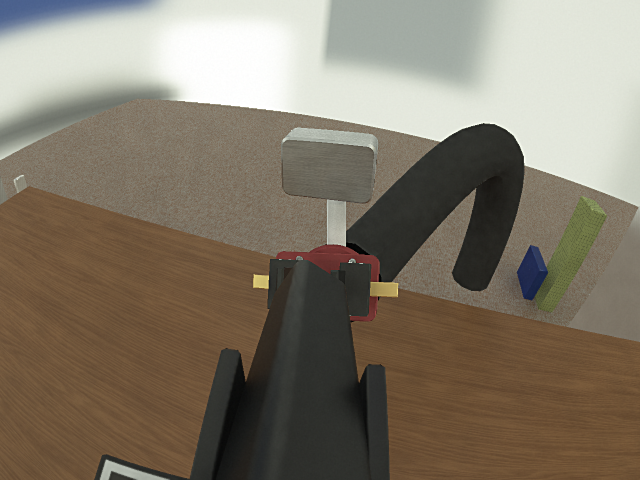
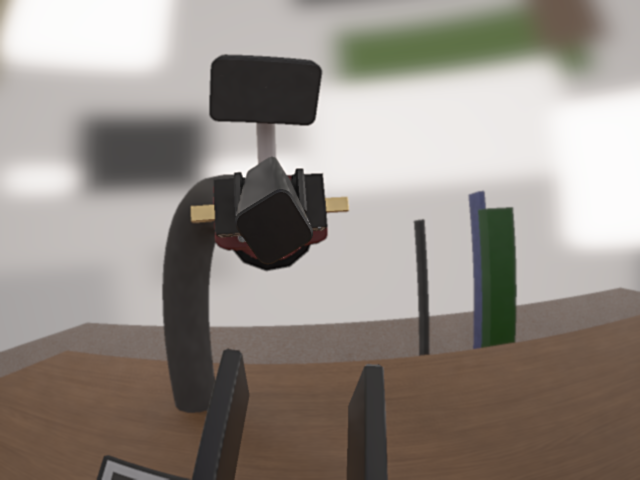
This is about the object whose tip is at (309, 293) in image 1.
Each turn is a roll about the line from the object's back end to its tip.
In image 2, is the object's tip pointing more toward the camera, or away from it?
Toward

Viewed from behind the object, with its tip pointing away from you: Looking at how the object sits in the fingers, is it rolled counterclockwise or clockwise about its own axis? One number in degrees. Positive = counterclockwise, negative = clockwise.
-28

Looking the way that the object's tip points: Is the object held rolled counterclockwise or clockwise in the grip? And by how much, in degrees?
28 deg clockwise

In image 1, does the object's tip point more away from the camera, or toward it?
Away

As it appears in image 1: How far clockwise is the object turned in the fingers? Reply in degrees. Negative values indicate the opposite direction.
28

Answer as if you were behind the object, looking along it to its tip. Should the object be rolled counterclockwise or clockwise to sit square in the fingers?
Counterclockwise
